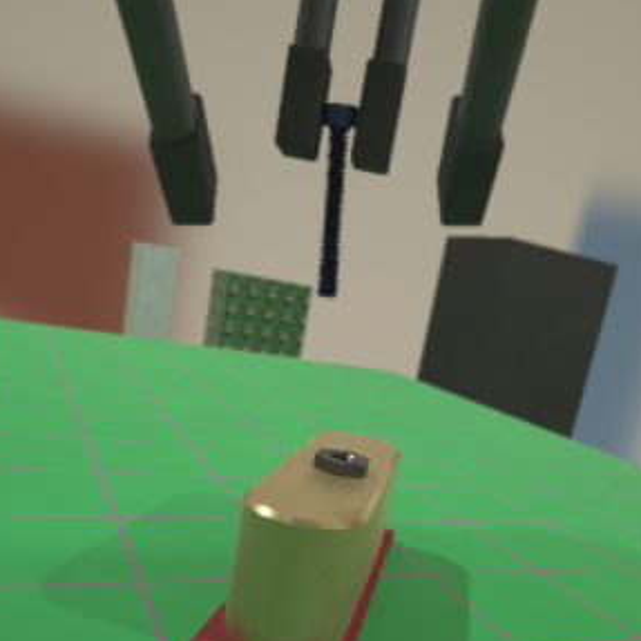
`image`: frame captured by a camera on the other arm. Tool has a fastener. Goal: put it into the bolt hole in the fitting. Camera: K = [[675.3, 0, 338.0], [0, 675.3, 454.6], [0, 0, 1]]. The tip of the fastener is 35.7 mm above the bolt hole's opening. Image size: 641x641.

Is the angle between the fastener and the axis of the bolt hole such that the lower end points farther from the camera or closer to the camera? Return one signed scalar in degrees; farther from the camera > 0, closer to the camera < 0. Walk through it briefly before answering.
If it were straight, the fastener would be seen about 89° from end-on
It's seen about 82° from end-on
Its upper end leans 89 - 82 = 7° closer to the camera, so its lower end points farther from the camera
=> 7

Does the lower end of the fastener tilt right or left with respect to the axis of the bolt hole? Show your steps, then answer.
Lower end at [327, 296]
30 mm back along its center line: [337, 149]
If it were straight, that would be at [352, 153]
The difference has a component of 14.3 px left
At about 4.76 px/mm, that's 14.3 / 4.76 = 3.0 mm
Its upper end leans asin(3.0 / 30) = 6° that way, so its lower end points right
=> right

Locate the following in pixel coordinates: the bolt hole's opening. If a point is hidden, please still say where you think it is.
[343, 456]

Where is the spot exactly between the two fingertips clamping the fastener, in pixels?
[333, 160]

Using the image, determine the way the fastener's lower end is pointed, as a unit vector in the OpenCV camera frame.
[-0.08, 0.93, 0.36]

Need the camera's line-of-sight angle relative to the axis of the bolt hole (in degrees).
76°

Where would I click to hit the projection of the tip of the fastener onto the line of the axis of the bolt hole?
[372, 304]

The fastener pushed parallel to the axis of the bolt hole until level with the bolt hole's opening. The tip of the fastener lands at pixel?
[300, 448]
